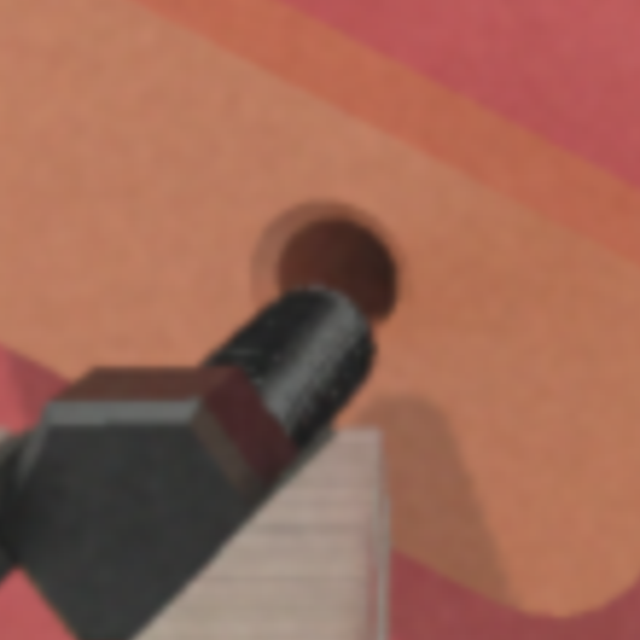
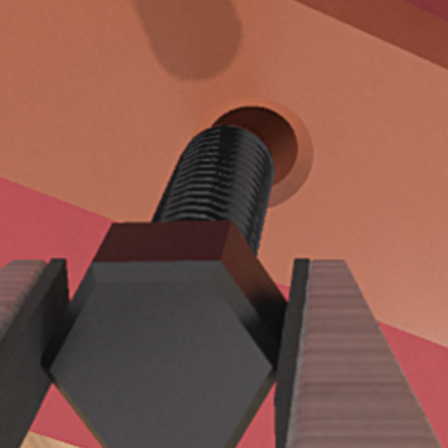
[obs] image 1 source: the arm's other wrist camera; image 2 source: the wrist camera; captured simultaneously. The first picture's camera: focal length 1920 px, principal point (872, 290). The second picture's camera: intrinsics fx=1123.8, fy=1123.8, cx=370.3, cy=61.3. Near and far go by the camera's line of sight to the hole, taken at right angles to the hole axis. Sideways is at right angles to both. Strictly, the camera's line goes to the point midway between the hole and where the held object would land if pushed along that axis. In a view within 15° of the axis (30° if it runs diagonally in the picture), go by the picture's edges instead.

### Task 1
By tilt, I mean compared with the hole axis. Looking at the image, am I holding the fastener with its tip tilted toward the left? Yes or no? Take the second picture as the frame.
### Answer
No
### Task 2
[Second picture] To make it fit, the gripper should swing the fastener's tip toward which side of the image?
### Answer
Left
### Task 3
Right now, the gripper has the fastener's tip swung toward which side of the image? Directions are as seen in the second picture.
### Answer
Right
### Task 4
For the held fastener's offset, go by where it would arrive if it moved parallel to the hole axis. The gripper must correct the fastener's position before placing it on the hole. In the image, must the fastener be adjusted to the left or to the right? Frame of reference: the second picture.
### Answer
To the right
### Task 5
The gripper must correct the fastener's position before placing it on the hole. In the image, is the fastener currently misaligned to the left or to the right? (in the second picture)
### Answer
To the left
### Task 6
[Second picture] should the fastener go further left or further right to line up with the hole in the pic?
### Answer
further right
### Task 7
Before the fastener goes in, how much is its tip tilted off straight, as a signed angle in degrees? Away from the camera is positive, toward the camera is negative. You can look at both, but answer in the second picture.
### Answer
+3.4°
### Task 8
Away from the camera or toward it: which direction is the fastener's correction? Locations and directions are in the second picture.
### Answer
Away from the camera.
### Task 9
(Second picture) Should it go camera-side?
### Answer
No.
